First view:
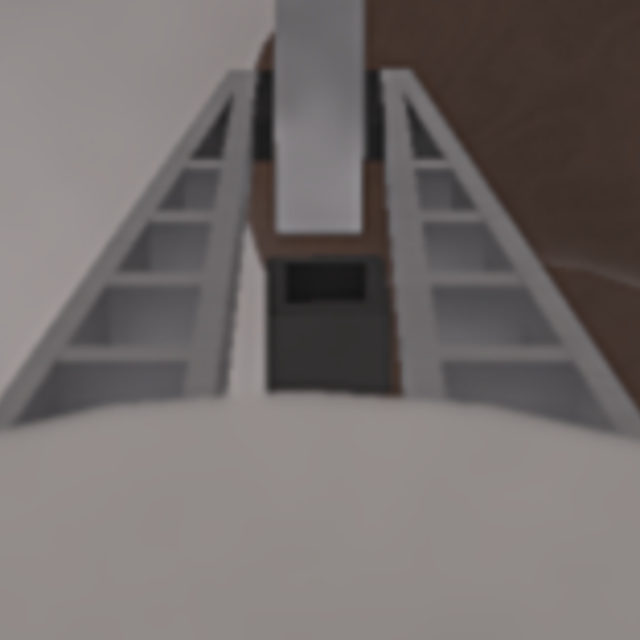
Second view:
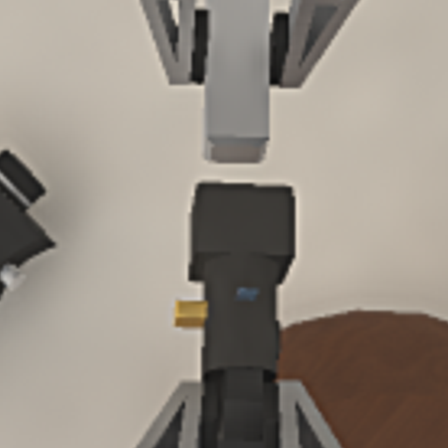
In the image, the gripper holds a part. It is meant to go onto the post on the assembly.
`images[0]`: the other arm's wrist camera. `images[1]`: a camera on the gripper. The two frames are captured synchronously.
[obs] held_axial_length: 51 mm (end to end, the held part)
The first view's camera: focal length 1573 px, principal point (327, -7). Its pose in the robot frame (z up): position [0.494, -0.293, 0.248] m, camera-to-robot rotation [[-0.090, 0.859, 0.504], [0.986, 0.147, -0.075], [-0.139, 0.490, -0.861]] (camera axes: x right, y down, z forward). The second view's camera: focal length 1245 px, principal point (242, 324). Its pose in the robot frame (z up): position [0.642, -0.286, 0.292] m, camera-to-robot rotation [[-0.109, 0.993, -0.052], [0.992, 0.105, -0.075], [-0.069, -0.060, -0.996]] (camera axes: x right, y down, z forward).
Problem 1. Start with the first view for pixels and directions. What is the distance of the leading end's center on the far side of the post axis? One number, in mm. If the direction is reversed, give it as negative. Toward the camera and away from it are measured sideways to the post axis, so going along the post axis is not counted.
-1.1

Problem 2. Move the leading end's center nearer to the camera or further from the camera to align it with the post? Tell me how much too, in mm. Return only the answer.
1.1 mm further

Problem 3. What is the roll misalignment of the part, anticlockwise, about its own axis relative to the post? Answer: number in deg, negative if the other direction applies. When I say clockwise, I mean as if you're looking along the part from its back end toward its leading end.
-2

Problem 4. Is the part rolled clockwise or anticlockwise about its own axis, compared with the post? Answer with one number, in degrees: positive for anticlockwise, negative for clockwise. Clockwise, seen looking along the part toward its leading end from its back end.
-2

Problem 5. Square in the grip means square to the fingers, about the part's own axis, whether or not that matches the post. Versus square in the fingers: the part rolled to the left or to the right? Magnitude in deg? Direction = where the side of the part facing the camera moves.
6° right

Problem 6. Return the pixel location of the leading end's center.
(326, 282)

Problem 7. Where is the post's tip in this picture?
(319, 218)

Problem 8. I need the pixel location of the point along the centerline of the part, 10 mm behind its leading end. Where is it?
(326, 358)

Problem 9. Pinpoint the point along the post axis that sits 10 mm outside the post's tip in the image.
(319, 295)

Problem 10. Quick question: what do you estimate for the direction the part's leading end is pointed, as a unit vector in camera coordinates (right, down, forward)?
[0.00, -0.96, -0.30]

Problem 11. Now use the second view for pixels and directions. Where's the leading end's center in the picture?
(240, 200)

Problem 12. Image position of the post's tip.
(235, 154)

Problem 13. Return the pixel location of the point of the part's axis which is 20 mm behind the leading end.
(239, 331)

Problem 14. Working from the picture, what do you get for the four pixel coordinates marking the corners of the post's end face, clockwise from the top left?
(212, 145), (261, 146), (257, 164), (209, 162)

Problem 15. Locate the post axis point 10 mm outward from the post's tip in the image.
(234, 218)

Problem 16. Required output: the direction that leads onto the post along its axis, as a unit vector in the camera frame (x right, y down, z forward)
[0.01, -0.97, 0.22]

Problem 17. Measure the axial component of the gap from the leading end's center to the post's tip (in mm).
7.6

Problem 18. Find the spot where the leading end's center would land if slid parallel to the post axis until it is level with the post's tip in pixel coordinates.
(241, 152)

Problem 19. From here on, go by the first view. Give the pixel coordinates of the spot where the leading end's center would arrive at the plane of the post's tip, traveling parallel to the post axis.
(326, 223)

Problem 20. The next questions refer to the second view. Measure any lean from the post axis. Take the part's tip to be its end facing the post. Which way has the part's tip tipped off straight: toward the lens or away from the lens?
Away from the lens, by 3°.
